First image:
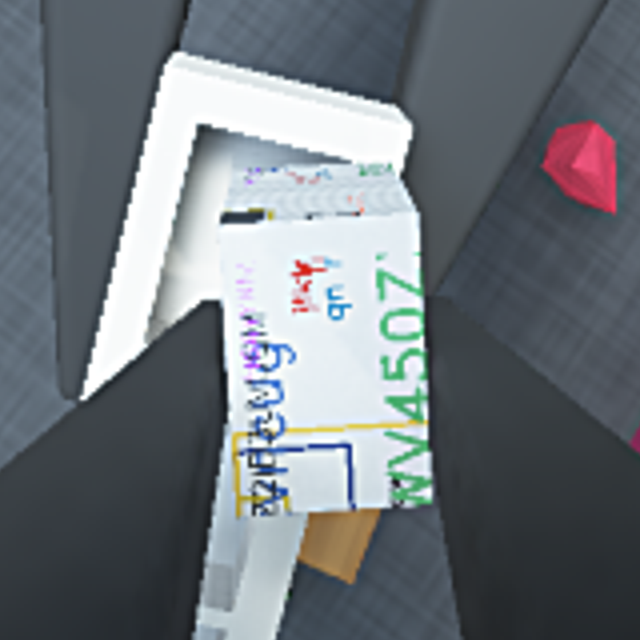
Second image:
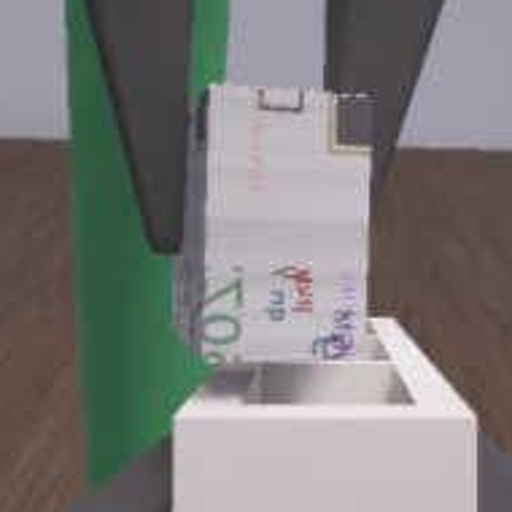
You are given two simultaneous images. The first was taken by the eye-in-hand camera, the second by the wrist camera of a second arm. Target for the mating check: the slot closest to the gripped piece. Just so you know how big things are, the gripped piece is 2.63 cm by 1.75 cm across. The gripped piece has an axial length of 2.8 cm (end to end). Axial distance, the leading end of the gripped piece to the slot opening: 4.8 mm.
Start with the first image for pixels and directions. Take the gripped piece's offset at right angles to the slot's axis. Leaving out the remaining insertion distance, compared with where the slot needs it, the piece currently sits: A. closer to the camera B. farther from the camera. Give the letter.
B
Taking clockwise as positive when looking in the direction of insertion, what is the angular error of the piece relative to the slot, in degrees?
-17.6°
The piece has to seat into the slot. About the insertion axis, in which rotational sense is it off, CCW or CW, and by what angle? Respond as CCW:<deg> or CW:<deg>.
CCW:17.6
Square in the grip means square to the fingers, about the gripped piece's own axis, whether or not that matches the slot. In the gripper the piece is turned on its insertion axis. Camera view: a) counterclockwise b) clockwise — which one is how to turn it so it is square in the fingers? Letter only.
b
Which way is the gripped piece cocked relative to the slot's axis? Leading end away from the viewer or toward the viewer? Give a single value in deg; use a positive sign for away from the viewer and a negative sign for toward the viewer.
1.6
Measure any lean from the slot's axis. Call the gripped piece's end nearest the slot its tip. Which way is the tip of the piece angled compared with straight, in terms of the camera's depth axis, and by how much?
Away from the camera, 1.6°
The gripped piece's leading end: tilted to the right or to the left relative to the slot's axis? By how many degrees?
Right, 1.2°
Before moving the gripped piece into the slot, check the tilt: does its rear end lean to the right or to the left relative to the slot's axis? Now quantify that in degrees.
Left, 1.2°
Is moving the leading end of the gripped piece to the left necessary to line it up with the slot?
Yes
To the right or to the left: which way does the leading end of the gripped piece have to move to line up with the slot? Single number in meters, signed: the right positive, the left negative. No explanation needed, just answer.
-0.0081
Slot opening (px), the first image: [246, 252]
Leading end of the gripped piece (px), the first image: [318, 281]
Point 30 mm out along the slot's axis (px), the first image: [241, 342]
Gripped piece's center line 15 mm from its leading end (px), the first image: [322, 321]
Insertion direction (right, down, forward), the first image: [-0.05, -0.10, 0.99]
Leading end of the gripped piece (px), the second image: [258, 341]
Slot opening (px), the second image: [328, 381]
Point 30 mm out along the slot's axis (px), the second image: [328, 133]
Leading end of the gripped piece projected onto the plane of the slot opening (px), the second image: [258, 381]
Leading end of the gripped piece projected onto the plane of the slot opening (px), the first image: [316, 269]
